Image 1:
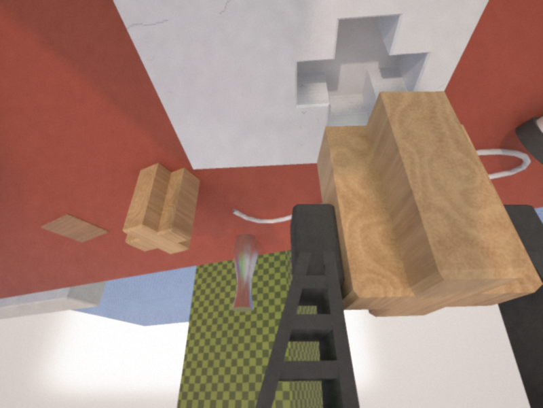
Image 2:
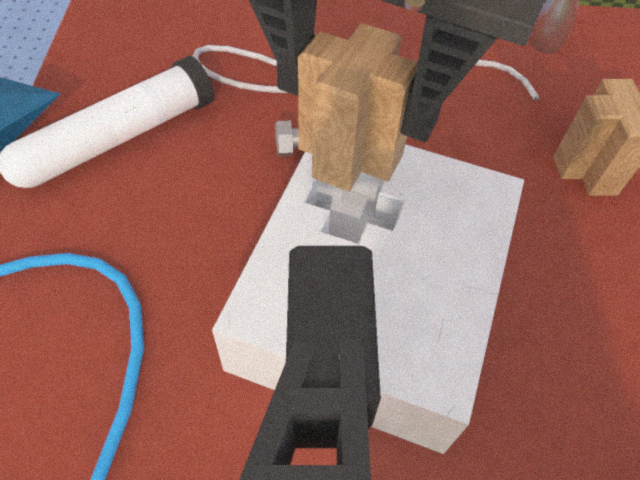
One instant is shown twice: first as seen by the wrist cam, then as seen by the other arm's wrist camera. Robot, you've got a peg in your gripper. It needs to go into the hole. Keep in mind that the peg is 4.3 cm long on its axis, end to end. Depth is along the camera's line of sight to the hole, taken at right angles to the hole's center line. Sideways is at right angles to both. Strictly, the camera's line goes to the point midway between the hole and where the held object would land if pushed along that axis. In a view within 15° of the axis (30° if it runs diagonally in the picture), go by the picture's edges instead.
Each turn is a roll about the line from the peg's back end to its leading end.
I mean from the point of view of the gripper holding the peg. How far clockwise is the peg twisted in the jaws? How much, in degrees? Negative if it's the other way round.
0.0

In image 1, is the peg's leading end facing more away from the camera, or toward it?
away
